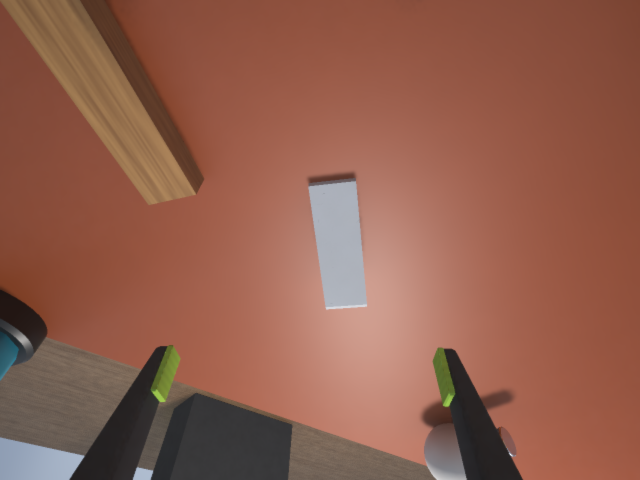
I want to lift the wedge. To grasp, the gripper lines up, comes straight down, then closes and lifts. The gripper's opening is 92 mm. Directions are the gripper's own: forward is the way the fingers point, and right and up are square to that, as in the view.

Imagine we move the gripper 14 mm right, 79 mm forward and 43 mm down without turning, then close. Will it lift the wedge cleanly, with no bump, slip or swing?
Yes
